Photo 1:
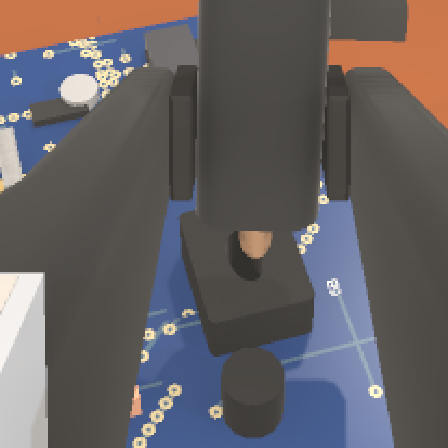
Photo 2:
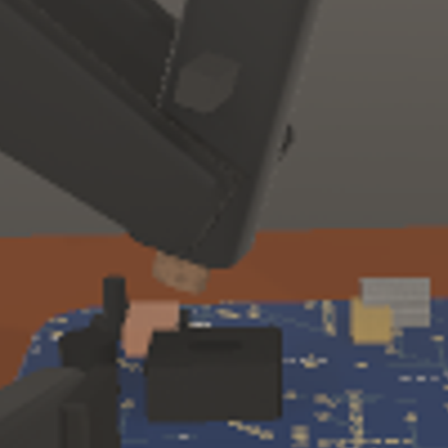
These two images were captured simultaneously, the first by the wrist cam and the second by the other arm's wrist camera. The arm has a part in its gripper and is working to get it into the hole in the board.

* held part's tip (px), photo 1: [255, 240]
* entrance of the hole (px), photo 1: [245, 254]
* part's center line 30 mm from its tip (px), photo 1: [263, 21]
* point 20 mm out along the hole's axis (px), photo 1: [244, 155]
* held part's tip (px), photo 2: [178, 282]
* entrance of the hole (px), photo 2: [214, 345]
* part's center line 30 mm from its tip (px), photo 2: [236, 68]
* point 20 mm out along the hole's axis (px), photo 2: [208, 198]
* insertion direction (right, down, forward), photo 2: [0.01, 0.96, 0.29]
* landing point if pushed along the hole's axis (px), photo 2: [181, 347]
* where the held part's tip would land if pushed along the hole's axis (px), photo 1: [255, 282]

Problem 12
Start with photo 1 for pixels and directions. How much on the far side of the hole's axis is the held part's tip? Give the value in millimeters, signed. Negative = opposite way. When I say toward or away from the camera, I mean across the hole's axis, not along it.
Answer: -4

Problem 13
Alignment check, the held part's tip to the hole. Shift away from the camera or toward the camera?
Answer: away

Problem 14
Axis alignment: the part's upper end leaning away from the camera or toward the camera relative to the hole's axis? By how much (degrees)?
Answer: away, 18°

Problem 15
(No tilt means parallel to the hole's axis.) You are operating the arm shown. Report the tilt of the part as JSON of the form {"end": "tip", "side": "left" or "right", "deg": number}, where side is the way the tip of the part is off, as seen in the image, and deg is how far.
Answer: {"end": "tip", "side": "left", "deg": 2}

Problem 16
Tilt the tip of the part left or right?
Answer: Right

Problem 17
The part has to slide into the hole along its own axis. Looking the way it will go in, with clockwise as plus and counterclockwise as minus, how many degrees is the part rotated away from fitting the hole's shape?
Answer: +16°

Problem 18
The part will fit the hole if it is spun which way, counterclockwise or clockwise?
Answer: counterclockwise
